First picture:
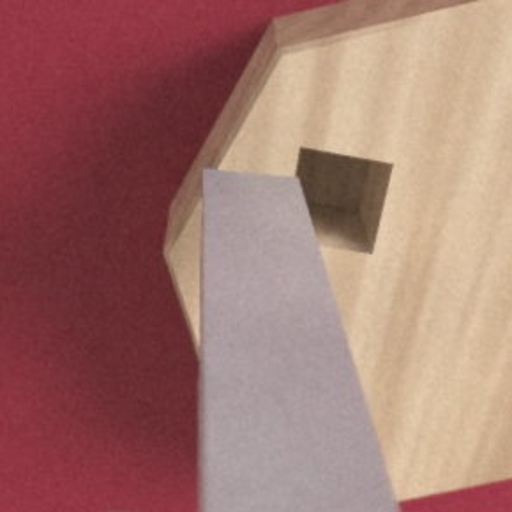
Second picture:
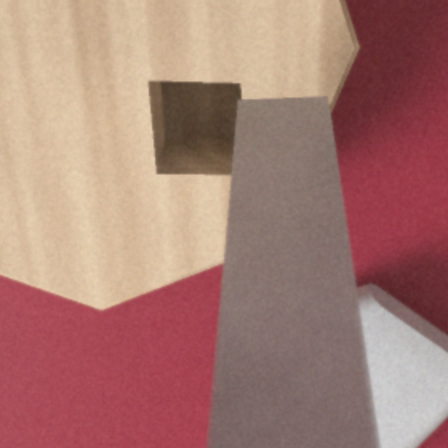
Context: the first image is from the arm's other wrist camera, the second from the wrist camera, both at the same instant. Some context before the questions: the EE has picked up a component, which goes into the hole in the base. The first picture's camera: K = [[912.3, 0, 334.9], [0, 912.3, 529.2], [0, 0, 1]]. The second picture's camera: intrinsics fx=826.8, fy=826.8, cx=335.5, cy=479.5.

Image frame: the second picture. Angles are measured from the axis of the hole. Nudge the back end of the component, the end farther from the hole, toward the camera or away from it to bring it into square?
Toward the camera

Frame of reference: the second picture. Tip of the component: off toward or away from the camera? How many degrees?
Toward, 3°

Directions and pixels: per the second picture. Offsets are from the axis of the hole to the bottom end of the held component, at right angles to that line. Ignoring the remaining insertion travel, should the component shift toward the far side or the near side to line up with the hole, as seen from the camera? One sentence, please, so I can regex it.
It should shift toward the far side.

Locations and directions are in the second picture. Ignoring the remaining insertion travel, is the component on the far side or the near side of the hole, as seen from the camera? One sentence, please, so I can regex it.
It is on the near side.

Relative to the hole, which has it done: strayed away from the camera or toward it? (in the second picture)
toward

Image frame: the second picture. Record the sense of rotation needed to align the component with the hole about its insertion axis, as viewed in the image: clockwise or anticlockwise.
clockwise

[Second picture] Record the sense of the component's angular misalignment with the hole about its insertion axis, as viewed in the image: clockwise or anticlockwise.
anticlockwise

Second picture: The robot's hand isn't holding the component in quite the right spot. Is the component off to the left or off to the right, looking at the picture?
It's off to the right.

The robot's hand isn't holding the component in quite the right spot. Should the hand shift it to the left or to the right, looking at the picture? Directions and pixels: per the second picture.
It should shift it to the left.
